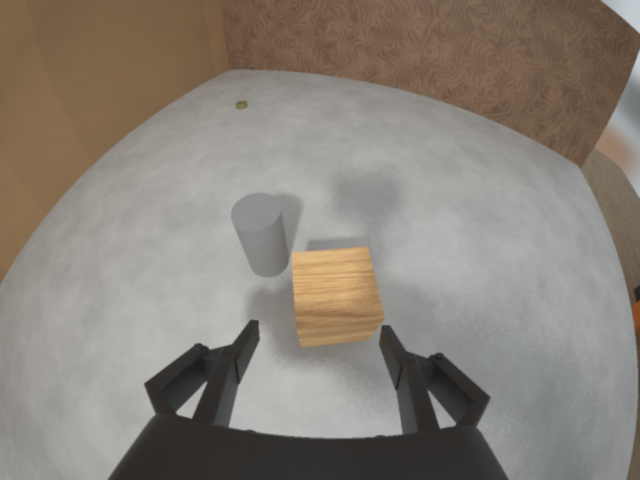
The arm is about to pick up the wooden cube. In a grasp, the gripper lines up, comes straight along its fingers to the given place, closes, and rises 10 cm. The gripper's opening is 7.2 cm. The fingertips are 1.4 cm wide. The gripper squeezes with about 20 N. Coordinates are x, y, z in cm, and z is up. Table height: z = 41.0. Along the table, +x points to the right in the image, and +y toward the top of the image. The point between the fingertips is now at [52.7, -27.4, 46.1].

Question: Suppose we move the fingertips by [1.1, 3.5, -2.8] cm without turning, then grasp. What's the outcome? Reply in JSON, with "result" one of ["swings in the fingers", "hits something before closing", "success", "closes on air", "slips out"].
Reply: {"result": "success"}

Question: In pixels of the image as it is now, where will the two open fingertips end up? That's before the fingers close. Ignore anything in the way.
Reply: [285, 296] and [381, 299]

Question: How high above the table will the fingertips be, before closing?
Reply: 2.3 cm

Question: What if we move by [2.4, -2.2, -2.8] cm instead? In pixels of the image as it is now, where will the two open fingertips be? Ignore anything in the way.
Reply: [301, 373] and [406, 373]

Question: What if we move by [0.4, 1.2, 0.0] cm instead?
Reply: [268, 312] and [385, 316]
